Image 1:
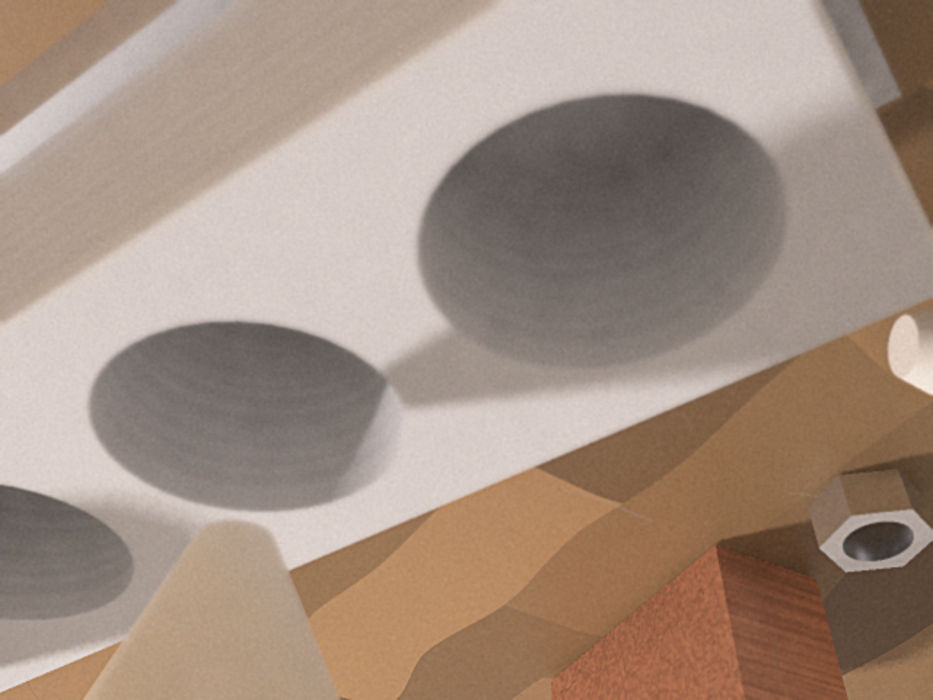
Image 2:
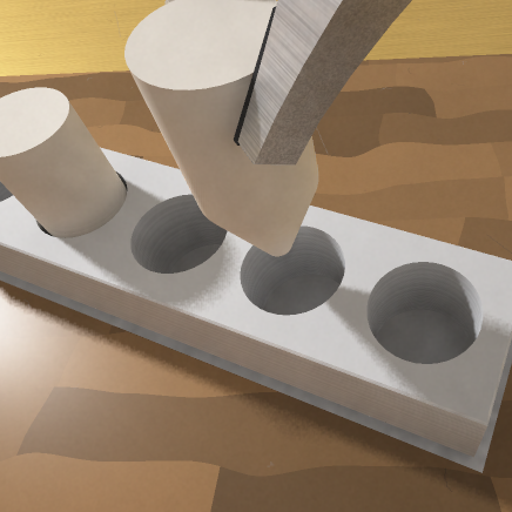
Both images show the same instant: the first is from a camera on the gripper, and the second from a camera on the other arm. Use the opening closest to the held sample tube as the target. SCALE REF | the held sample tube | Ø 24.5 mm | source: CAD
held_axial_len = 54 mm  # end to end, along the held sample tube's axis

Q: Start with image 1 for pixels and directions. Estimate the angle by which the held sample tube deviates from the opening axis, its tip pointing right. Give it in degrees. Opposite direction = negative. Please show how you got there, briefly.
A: Tip at (235, 540)
10 mm back along its center line: (222, 660)
If it were straight, that would be at (220, 660)
The difference has a component of 1.6 px right
At about 14.06 px/mm, that's 1.6 / 14.06 = 0.1 mm
Its back end leans asin(0.1 / 10) = 1° that way, so its tip points left
Final answer: -1
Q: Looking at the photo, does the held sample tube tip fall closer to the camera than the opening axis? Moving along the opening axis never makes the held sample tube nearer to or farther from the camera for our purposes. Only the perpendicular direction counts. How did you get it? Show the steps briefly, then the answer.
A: Image 1: tip at (235, 540), opening at (250, 426)
Image 2: tip at (278, 245), opening at (292, 267)
Let g be the gap along the axis, d the offset away from image 1's camera, and s the offset to the right in image 1
s ≈ -0.1 mm
In image 1 it looks 9.0 mm out along the axis: 0.8 g + 0.6 d = 9.0
In image 2 it looks -1.3 mm across the axis (right is positive): -1.0 d + 0.01 s = -1.3
Solving: g = 10.3 mm, d = 1.3 mm
Final answer: No
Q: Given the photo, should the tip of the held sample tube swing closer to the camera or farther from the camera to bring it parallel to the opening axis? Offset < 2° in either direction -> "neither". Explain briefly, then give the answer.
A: If it were straight, the held sample tube would be seen about 59° from end-on
It's seen about 59° from end-on
Its back end leans 59 - 59 = 0°
Final answer: neither
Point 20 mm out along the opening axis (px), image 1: (223, 648)
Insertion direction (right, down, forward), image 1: [-0.04, -0.75, 0.66]
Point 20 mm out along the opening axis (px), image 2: (275, 217)
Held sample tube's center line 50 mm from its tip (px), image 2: (215, 57)
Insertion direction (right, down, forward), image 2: [0.09, 0.56, 0.82]
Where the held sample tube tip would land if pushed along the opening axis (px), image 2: (287, 269)
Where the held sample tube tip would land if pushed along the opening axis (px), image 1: (248, 436)
